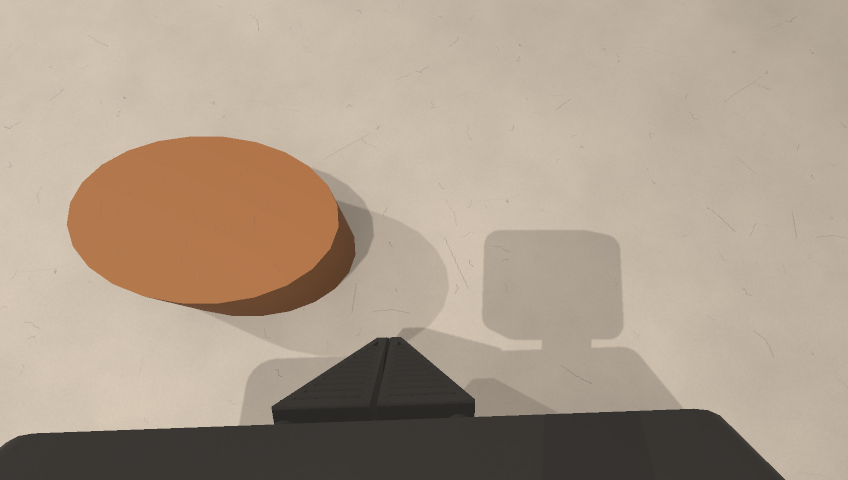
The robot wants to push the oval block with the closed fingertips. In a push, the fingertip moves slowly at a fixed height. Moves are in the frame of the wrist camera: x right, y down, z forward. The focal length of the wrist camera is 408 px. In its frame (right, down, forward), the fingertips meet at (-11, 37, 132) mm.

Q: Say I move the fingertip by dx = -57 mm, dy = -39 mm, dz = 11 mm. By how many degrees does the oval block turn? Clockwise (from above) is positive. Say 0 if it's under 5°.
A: 0

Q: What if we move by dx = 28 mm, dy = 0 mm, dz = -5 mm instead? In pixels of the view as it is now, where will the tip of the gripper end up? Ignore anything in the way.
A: (476, 357)

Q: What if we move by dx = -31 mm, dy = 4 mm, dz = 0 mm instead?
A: (293, 366)

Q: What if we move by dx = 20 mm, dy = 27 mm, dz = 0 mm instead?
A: (452, 435)

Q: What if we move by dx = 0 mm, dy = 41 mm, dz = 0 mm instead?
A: (389, 477)
